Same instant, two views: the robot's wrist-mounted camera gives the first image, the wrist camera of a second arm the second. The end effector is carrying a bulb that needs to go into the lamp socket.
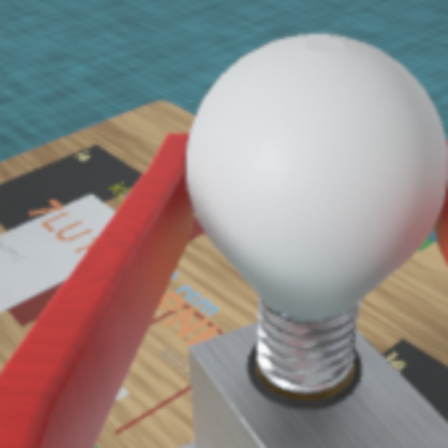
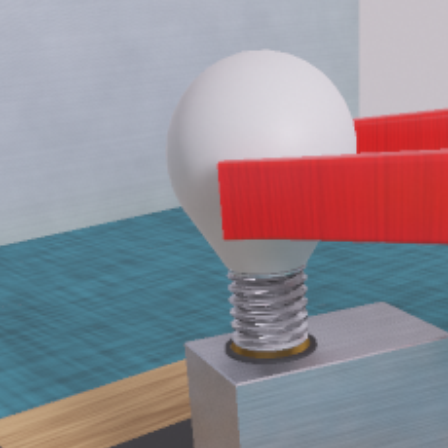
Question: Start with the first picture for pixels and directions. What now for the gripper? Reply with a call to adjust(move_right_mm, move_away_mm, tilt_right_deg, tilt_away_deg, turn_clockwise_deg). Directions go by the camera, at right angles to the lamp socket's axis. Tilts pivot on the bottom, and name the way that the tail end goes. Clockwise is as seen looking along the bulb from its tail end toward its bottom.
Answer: adjust(0.0, 0.0, 0, 0, 0)
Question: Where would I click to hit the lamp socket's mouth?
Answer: x=304, y=364
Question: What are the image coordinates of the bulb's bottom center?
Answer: x=305, y=360
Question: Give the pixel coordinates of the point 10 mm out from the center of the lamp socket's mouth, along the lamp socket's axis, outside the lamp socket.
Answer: x=306, y=337
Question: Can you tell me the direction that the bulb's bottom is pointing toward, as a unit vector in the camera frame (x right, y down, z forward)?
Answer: [-0.02, 0.83, 0.55]
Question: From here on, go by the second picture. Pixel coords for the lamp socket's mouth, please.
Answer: x=270, y=344
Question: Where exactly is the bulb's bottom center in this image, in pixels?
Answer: x=270, y=339
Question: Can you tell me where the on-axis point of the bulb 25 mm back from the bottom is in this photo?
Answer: x=266, y=265
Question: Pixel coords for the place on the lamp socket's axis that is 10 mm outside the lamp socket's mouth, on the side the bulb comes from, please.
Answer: x=269, y=315
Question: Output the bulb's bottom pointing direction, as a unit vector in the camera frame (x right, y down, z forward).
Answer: [0.07, 0.89, 0.44]
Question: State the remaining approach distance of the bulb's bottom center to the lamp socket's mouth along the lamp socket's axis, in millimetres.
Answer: 1.7 mm
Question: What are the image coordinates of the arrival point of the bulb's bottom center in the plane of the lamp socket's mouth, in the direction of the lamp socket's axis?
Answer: x=270, y=344
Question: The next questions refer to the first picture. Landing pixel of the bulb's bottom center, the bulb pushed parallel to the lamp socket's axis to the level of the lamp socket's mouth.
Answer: x=304, y=364
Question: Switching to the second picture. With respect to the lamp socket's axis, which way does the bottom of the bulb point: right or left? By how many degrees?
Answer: 0°
